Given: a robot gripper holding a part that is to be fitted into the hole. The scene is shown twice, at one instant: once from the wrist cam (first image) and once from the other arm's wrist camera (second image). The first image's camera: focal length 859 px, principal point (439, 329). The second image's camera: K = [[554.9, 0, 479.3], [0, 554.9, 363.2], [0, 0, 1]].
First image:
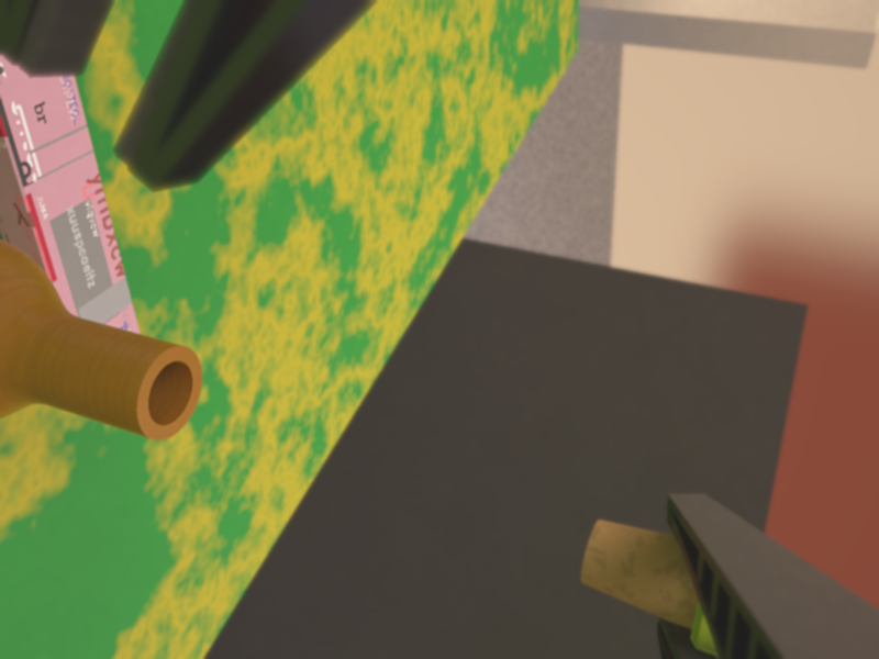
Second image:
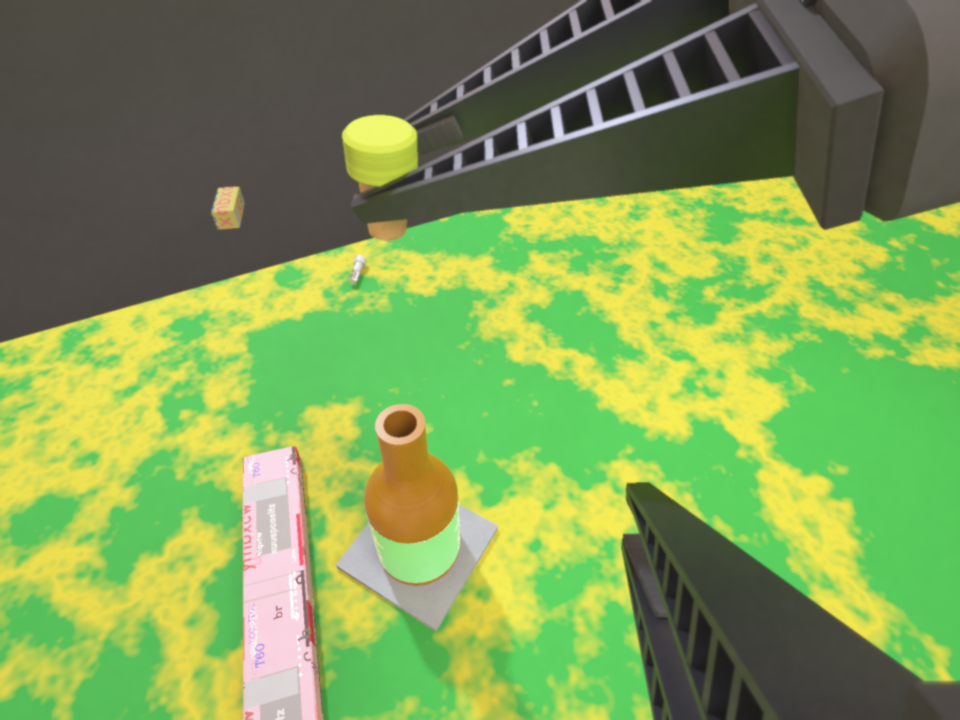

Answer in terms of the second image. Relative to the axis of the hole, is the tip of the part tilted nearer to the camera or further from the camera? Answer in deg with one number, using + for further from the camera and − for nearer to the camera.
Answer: 1
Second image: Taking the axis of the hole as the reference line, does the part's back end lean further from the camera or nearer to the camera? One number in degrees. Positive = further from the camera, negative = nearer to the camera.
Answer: -1
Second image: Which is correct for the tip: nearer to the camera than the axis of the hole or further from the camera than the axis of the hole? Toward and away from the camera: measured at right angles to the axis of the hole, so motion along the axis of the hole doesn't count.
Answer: Further
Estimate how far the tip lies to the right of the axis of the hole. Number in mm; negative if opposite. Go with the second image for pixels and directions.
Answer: 4
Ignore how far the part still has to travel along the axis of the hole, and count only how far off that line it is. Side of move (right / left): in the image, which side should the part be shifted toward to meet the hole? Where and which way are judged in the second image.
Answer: Left
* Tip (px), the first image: (591, 551)
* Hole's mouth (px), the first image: (171, 393)
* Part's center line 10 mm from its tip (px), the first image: (658, 573)
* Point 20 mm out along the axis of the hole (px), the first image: (263, 420)
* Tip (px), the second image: (387, 229)
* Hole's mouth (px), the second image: (400, 423)
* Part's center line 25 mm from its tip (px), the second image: (379, 134)
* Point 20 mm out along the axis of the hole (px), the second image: (394, 388)
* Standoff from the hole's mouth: 80 mm
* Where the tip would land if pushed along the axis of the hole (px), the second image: (411, 417)
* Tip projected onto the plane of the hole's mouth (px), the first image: (156, 415)
